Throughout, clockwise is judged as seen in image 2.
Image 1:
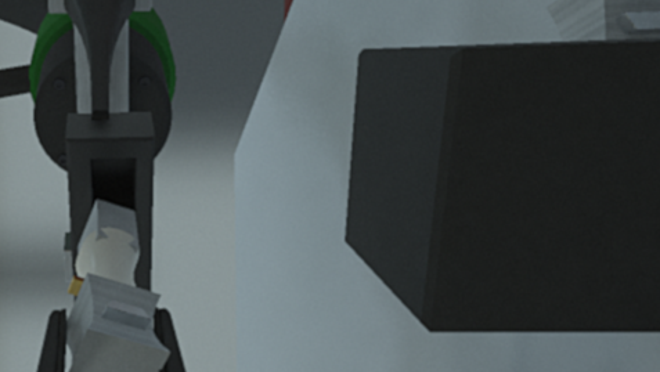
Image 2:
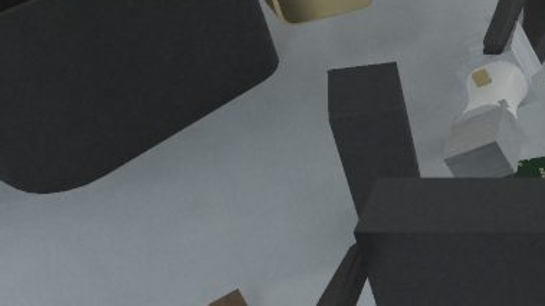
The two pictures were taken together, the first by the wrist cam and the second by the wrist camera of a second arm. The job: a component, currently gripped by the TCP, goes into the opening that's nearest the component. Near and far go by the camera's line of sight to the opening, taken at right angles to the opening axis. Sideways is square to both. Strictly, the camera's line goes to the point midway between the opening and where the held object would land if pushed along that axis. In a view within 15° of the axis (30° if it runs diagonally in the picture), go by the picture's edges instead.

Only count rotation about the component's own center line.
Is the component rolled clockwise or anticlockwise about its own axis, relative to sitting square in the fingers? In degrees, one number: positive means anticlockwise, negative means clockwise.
21
